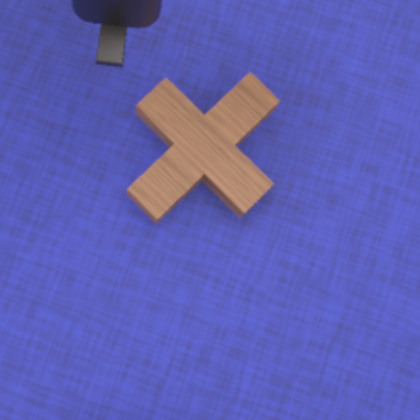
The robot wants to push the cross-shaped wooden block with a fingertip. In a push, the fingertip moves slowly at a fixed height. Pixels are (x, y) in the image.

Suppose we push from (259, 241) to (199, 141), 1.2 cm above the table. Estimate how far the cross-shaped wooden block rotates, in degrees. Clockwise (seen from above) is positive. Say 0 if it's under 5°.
0
